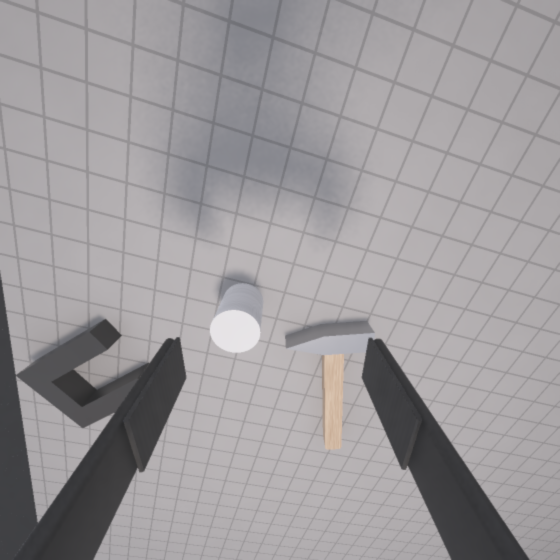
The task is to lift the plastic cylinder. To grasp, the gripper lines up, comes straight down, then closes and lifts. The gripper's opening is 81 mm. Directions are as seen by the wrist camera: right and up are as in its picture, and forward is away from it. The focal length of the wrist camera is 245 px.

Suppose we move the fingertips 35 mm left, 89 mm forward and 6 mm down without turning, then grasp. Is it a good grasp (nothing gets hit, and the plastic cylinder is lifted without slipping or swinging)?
Yes.
